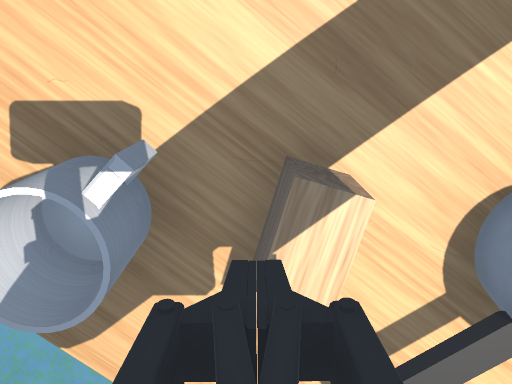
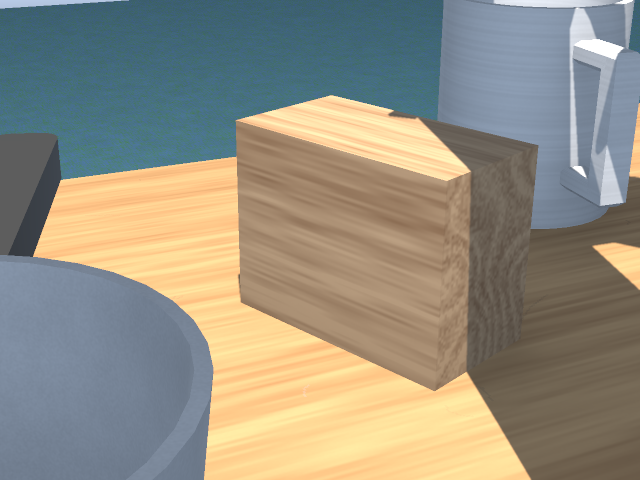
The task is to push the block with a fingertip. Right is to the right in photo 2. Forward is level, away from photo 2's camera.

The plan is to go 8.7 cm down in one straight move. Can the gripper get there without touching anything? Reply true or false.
true
